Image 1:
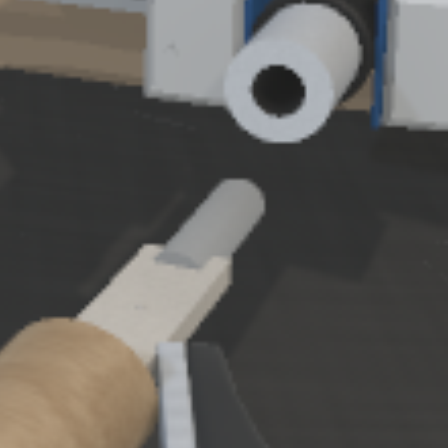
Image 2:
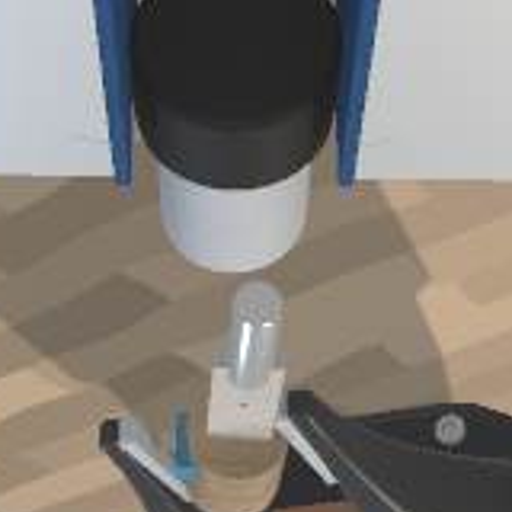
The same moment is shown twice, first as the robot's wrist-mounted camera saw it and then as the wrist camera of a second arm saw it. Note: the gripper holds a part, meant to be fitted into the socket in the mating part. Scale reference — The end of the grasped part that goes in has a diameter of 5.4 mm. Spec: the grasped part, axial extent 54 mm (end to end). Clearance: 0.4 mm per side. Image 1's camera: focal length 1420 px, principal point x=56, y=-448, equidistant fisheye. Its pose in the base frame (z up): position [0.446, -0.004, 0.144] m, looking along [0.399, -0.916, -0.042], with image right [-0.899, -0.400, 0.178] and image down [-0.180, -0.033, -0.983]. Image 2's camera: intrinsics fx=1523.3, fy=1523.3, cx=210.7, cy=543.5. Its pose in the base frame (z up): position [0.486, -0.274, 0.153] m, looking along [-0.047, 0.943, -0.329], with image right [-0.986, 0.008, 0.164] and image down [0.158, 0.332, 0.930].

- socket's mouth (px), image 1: x=278, y=91
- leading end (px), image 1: x=239, y=201
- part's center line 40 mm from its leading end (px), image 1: x=62, y=408
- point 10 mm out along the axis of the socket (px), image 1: x=254, y=120
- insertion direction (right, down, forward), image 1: [0.40, 0.02, 0.92]
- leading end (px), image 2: x=258, y=303
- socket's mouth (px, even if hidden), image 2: x=233, y=208
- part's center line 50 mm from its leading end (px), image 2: x=233, y=464
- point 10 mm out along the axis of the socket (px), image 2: x=232, y=264
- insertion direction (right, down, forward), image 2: [-0.01, -0.32, -0.95]
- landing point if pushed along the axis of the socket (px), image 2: x=264, y=176
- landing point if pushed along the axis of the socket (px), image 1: x=299, y=119
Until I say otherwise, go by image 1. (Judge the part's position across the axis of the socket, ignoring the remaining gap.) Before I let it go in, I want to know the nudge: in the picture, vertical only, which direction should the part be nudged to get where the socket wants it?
Up
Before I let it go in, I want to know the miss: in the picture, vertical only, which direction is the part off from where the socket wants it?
Down
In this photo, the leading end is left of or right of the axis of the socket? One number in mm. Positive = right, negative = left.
+2.7
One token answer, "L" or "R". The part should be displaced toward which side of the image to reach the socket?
L
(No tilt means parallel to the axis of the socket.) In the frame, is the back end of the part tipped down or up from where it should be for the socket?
down
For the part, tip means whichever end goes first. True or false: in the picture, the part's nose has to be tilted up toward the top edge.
False
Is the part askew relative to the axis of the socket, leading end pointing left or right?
right
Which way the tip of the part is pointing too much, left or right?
It points too much to the right.
